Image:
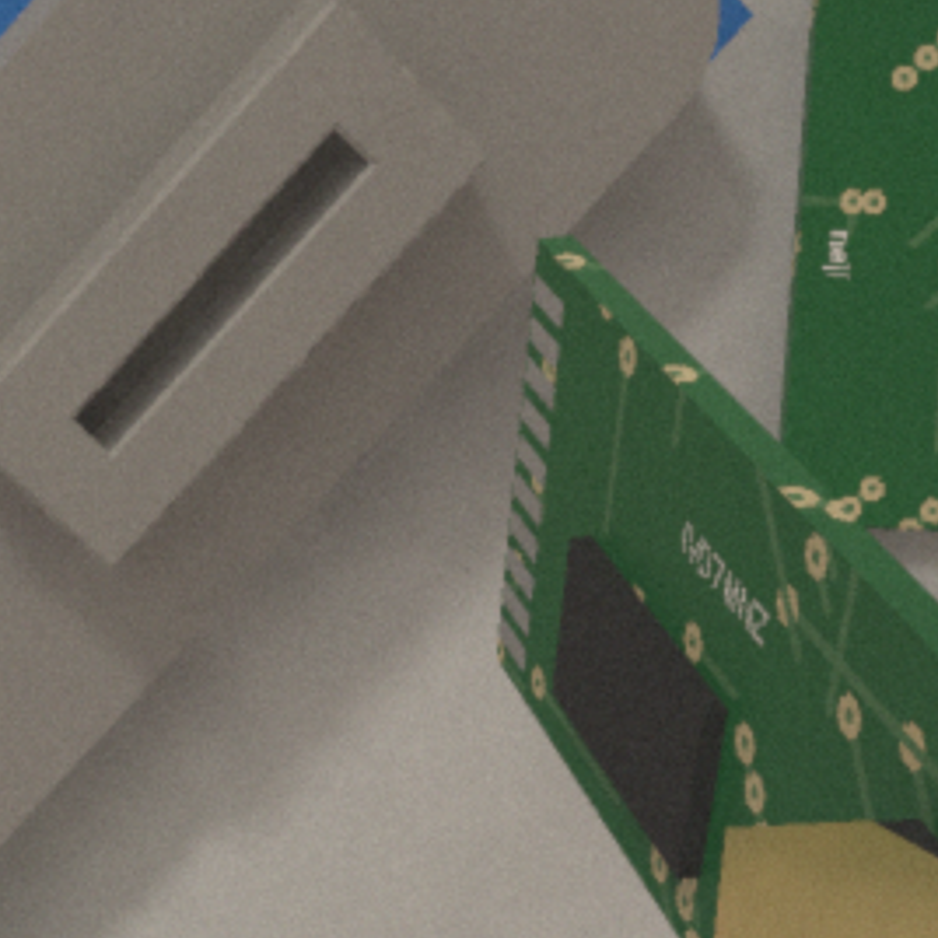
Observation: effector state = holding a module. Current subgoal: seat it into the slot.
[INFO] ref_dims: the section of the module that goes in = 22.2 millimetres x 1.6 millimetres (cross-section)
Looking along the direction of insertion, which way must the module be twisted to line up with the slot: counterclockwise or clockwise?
clockwise
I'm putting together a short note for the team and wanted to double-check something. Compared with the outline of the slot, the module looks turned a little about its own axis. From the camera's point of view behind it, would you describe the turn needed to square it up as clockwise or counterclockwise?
Clockwise
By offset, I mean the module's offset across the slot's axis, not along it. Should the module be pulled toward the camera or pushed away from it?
pulled
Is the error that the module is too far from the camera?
Yes
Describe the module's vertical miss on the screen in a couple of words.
Too far down
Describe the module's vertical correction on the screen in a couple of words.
Move it up
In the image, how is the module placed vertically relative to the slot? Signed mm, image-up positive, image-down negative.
-2 mm
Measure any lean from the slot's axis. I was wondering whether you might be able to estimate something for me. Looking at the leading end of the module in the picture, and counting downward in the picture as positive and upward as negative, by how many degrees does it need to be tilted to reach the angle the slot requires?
+15°
